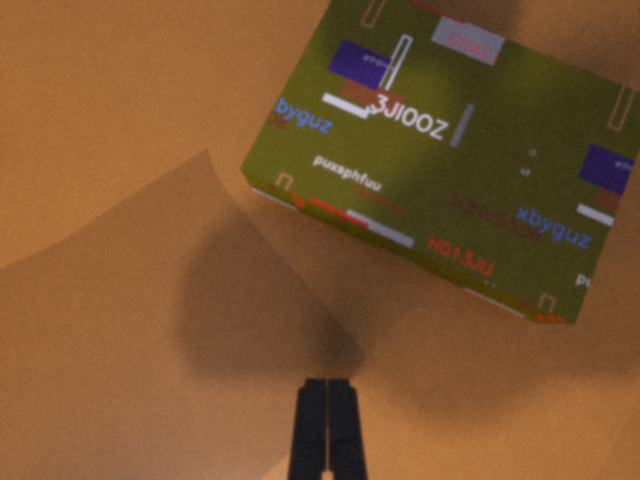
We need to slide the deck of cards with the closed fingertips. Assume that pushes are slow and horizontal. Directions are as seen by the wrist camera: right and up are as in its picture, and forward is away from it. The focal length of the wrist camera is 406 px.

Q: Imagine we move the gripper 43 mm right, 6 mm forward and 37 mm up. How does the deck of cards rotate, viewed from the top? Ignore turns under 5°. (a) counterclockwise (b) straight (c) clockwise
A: a
